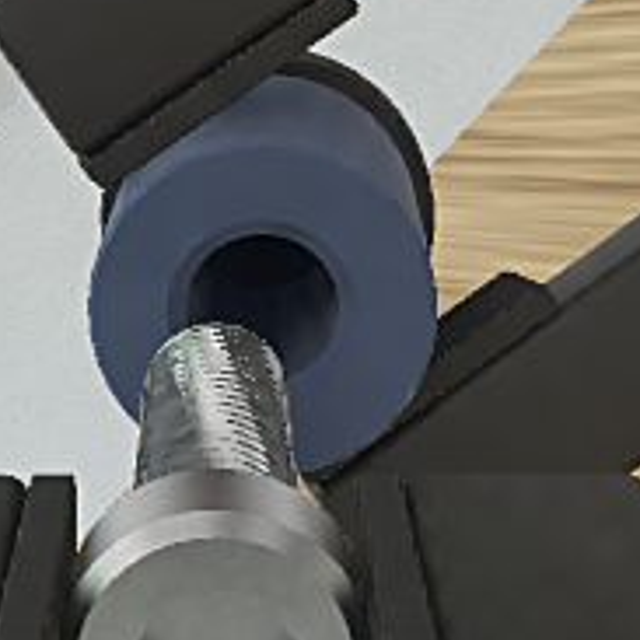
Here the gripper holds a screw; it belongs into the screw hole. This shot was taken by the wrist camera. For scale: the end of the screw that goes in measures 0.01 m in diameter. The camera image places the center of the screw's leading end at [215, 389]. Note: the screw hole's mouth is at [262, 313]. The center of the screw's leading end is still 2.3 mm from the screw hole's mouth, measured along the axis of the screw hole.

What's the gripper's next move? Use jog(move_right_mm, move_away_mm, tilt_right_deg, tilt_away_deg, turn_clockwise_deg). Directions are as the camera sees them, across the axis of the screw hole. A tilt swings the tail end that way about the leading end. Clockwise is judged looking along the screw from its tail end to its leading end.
jog(2.7, -5.0, -2, 0, 0)

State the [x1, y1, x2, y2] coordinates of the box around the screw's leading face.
[145, 321, 285, 455]

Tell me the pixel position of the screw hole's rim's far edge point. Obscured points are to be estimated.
[255, 386]

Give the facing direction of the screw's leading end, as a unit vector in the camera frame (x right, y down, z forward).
[-0.01, -0.23, 0.97]

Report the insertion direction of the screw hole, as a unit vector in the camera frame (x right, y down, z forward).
[0.03, -0.23, 0.97]

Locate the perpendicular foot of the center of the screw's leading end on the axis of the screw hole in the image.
[261, 323]

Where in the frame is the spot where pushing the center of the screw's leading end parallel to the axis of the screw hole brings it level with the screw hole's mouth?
[216, 378]
